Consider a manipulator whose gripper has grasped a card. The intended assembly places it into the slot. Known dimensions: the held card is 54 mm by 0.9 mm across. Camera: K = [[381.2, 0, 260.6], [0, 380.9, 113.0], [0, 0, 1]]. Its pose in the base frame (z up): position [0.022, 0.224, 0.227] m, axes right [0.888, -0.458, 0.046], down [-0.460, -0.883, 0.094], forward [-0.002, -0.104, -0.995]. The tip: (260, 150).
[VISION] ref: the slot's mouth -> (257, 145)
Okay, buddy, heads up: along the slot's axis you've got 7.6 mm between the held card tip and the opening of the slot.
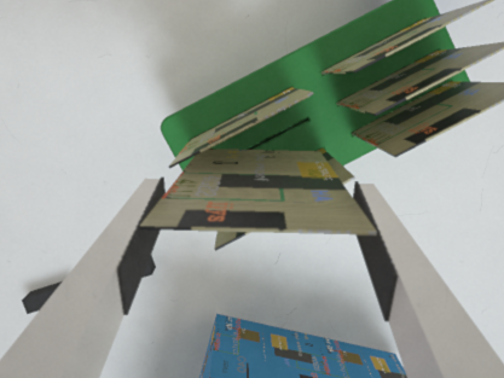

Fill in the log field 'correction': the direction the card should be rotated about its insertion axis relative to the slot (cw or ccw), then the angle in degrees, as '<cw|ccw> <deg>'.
ccw 29

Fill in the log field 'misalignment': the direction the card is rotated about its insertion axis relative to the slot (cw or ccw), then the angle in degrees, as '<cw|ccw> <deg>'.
cw 29

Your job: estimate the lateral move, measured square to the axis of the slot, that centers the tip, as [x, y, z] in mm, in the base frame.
[-0.3, 1.4, 0.0]

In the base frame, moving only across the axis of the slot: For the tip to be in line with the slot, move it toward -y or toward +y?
+y

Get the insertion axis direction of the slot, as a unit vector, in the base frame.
[0.00, 0.00, -1.00]

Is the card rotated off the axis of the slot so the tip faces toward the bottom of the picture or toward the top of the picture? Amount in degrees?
Up, 1°

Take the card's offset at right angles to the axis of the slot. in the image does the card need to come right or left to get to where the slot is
left

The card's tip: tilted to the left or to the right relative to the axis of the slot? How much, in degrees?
Right, 3°

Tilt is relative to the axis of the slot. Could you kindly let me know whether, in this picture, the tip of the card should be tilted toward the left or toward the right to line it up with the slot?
The tip should be tilted toward the left.

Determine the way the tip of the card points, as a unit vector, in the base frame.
[0.05, 0.00, -1.00]
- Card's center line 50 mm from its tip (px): (259, 183)
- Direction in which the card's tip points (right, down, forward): [0.00, -0.11, 0.99]
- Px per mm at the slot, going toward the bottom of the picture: 2.1
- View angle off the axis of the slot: 10°
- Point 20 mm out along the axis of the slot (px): (259, 153)
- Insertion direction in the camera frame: [-0.05, -0.09, 0.99]
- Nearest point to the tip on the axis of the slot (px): (258, 148)
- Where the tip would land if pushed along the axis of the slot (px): (259, 147)
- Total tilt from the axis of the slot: 3°
